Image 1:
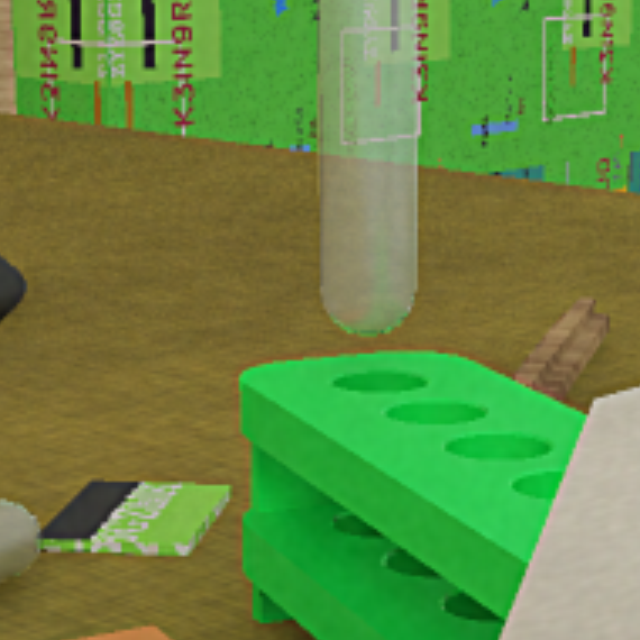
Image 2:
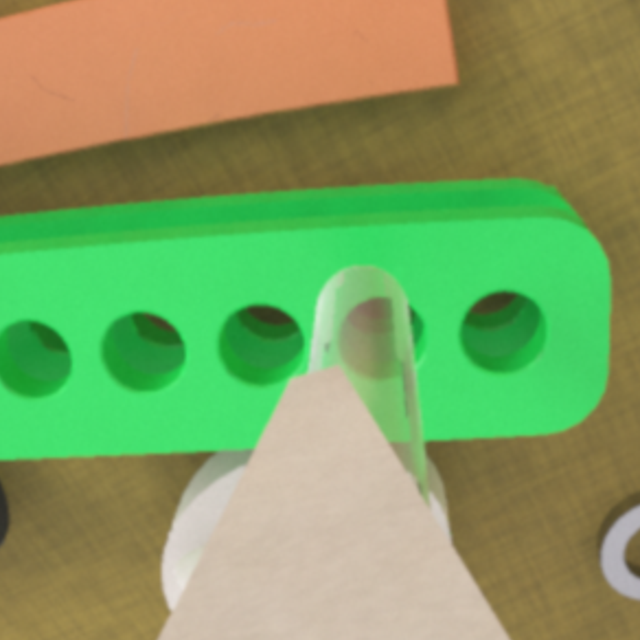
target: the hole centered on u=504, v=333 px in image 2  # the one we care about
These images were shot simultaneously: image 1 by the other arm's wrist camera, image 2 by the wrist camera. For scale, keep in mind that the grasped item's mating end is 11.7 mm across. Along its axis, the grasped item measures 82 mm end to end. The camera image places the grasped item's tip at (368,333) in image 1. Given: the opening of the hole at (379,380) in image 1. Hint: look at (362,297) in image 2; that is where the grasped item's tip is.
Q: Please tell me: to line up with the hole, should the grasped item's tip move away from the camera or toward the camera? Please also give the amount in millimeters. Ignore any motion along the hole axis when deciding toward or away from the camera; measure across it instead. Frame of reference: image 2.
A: 13.2 mm away
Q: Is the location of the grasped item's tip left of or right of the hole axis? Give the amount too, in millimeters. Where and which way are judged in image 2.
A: 18.4 mm left
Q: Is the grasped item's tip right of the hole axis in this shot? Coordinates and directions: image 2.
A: No
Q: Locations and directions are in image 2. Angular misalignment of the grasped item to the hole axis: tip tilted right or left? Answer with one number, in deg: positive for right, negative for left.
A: 0.0
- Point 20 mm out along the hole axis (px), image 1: (379,233)
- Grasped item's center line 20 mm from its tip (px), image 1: (367,171)
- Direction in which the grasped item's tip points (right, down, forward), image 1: [-0.02, 0.97, 0.25]
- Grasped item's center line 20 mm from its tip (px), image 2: (362,351)
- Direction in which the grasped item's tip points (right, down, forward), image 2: [0.08, -0.41, 0.91]
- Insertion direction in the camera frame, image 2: [0.08, -0.41, 0.91]
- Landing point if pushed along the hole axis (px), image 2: (362,273)
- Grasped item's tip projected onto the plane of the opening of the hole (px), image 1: (368,423)
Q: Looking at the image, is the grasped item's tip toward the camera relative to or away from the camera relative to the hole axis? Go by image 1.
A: Toward
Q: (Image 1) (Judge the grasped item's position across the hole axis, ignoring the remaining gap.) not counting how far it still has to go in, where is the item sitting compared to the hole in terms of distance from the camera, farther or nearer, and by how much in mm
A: nearer, 22.6 mm
